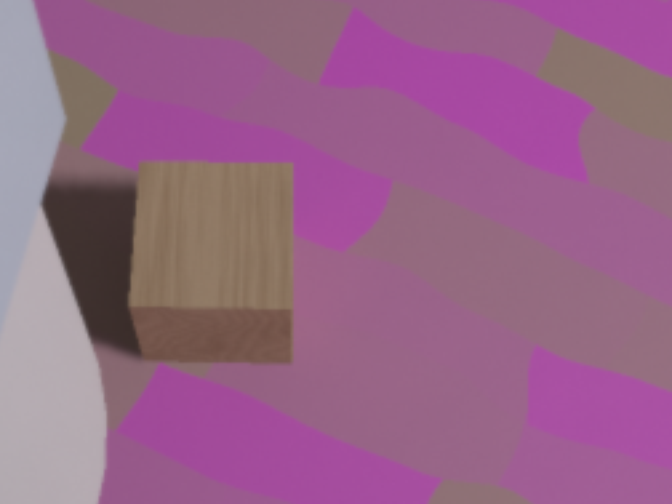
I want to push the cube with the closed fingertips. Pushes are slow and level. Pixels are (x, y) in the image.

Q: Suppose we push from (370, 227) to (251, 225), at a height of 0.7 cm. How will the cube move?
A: It slides, and turns counterclockwise by about 35° (seen from above).

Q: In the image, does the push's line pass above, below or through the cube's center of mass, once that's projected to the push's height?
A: Above it

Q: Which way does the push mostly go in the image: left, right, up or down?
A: left
